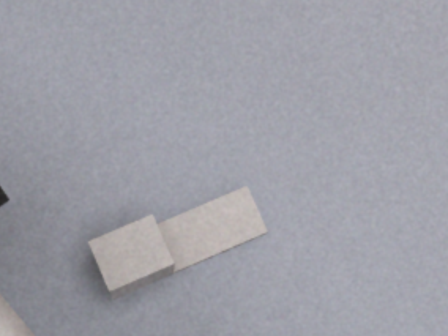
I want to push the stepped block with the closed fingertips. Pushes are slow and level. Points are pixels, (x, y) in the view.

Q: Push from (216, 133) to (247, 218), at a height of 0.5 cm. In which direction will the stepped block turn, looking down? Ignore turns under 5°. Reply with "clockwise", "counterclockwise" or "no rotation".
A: clockwise
